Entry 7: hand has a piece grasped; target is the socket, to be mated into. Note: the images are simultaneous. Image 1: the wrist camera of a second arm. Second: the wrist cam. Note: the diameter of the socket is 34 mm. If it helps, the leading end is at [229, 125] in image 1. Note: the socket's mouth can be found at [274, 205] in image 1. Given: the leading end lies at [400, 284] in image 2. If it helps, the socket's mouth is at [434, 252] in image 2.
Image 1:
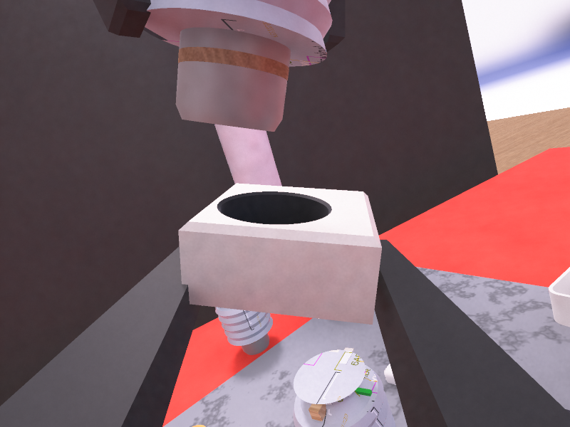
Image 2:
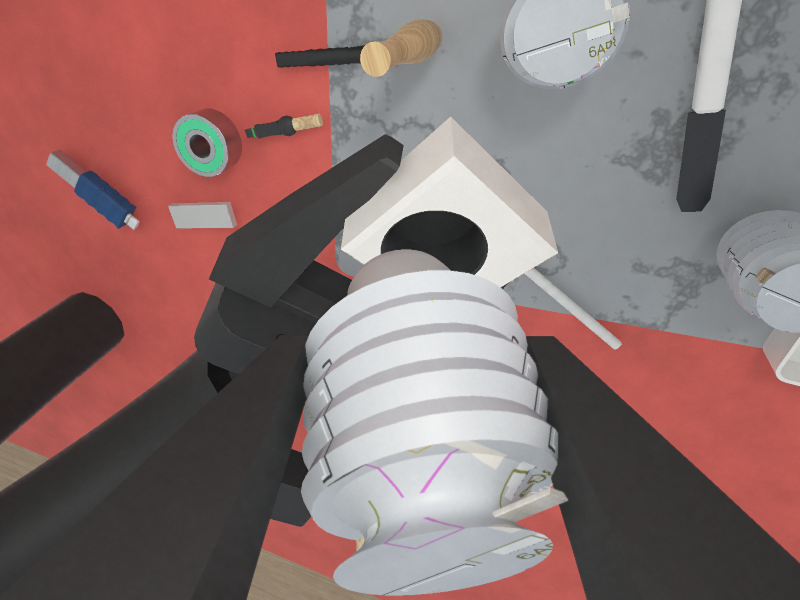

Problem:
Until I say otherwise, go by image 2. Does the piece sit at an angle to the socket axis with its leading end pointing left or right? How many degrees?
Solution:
left, 8 degrees
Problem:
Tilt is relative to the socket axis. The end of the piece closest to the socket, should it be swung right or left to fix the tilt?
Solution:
It should be swung right.
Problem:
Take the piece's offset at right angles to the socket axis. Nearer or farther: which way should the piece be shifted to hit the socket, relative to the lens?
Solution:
Farther
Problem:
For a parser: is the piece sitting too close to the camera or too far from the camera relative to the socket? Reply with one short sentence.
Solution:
It is too close to the camera.
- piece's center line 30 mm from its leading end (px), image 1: [239, 16]
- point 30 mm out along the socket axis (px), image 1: [277, 106]
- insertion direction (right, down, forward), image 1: [-0.03, 0.95, 0.31]
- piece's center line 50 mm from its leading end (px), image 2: [425, 446]
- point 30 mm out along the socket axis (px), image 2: [436, 322]
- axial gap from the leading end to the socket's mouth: 23.9 mm
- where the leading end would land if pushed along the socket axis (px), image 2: [402, 230]
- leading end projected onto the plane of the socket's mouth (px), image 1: [230, 202]
